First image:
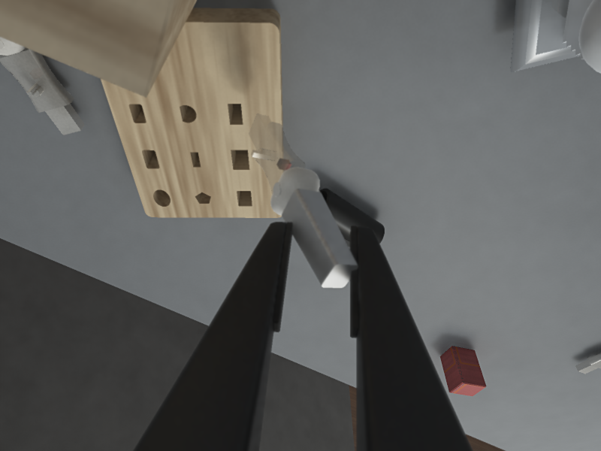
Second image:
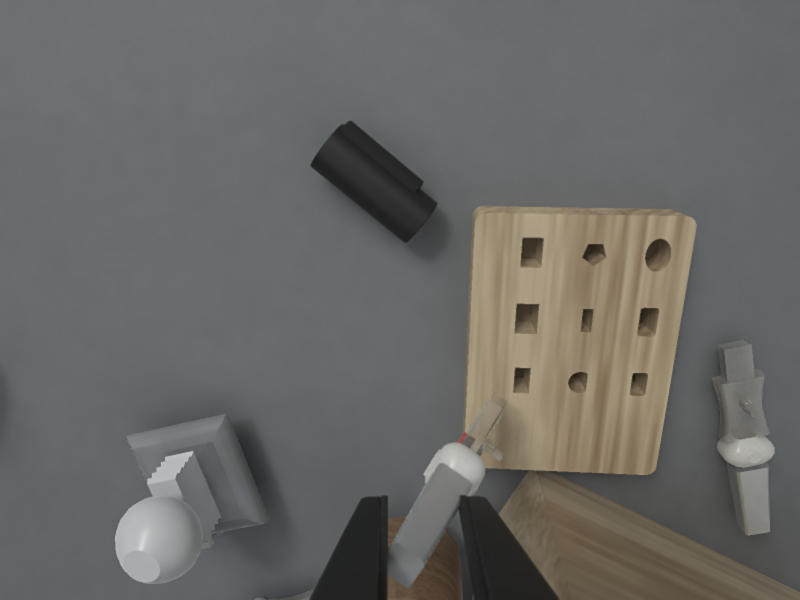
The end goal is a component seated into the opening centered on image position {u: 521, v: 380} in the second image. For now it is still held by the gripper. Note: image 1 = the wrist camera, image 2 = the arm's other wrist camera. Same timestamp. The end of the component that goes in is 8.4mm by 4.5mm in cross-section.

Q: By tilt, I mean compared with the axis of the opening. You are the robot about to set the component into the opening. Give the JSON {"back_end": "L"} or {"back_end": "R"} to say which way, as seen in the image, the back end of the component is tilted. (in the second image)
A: {"back_end": "L"}

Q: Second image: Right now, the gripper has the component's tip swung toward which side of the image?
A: Right

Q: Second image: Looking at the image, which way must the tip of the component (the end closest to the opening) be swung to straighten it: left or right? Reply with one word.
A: left

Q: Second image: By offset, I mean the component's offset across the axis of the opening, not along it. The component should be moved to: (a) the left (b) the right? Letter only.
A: b

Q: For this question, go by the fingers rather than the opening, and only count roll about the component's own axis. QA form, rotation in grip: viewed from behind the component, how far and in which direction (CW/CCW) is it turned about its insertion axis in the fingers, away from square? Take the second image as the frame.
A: 26° CW

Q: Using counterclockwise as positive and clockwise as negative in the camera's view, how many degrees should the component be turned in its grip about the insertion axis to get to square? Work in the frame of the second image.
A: +26°

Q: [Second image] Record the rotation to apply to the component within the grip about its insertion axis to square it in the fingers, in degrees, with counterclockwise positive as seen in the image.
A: +26°

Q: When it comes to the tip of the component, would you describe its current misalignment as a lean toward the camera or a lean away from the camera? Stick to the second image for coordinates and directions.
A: Away

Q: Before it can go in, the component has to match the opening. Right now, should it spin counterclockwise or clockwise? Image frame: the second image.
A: counterclockwise

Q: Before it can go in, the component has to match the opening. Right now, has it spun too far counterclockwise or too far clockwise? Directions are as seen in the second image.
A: clockwise
